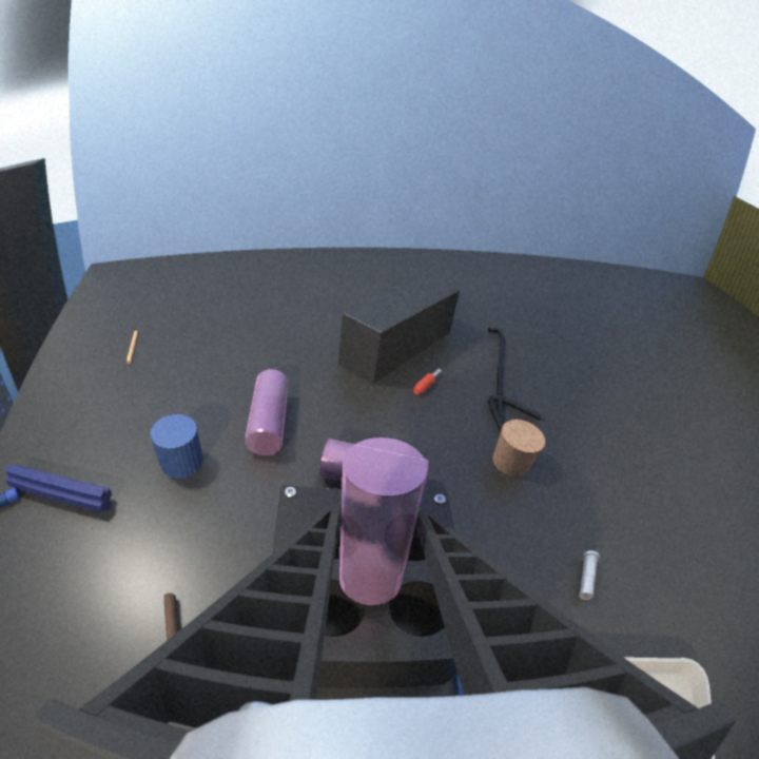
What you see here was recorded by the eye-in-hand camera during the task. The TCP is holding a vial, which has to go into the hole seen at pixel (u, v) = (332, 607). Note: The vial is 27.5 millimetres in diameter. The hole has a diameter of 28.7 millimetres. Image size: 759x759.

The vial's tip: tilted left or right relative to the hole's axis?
right
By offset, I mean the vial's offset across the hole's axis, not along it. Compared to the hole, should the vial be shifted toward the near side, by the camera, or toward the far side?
Toward the near side, 14 mm.
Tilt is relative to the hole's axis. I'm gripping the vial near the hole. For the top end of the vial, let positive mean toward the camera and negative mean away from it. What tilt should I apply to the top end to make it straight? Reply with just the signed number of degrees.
5
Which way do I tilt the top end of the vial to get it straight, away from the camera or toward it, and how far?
Toward the camera, 5 degrees
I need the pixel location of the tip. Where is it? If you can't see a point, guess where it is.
(370, 579)
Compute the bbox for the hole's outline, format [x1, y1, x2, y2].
[300, 579, 364, 636]
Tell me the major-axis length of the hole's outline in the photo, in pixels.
65 px
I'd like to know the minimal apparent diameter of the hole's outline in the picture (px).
57 px
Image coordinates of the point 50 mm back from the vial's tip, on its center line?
(379, 507)
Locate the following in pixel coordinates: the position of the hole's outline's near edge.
(326, 635)
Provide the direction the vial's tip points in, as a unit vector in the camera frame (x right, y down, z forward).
[-0.08, 0.85, 0.53]
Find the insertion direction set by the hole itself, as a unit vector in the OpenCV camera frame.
[-0.13, 0.79, 0.60]
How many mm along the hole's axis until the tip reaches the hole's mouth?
8 mm
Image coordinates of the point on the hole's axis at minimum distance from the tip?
(333, 600)
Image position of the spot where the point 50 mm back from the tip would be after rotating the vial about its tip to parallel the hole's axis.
(386, 517)
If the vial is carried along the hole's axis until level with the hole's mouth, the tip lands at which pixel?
(368, 586)
